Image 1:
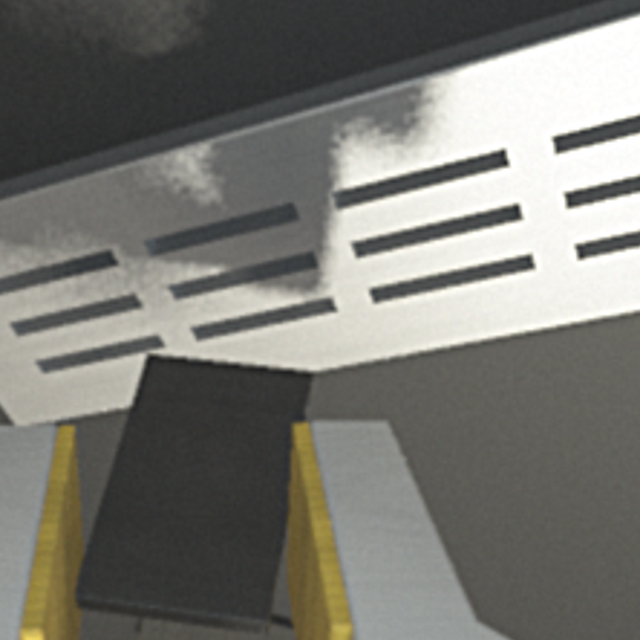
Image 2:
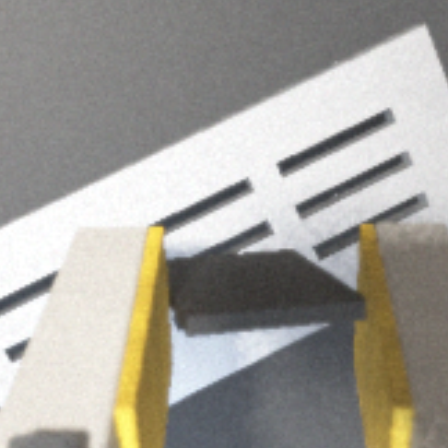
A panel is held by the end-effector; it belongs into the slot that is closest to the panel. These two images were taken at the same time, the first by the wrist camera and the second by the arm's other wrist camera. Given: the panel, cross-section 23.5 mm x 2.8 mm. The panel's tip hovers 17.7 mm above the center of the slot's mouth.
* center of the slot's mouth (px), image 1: [241, 276]
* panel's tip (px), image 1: [229, 367]
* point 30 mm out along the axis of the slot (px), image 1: [206, 421]
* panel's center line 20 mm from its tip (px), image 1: [203, 473]
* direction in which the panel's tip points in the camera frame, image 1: [0.18, -0.78, 0.60]
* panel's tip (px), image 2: [222, 262]
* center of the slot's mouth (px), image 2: [213, 254]
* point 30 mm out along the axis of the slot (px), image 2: [243, 285]
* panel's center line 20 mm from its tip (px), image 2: [245, 284]
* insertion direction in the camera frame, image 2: [-0.22, -0.23, 0.95]
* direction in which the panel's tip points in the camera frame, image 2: [-0.22, -0.23, 0.95]
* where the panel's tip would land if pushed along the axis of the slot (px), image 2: [206, 246]
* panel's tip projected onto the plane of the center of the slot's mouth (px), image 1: [248, 286]
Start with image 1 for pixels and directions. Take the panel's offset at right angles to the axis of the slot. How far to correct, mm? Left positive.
1 mm
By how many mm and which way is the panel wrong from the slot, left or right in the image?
1 mm right
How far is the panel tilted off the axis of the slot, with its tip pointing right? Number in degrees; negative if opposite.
+0.2
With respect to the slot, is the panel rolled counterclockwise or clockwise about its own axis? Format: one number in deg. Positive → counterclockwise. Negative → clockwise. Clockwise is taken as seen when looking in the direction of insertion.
-22.0
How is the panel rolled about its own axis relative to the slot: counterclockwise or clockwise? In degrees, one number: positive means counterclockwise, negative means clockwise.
-22.0
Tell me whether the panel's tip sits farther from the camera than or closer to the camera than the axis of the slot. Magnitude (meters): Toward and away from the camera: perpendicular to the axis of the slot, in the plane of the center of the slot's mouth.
0.001 m farther
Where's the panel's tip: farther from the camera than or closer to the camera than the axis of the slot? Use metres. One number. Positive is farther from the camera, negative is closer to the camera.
+0.001
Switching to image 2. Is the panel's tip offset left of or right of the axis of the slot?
left
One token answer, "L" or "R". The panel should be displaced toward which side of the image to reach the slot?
R
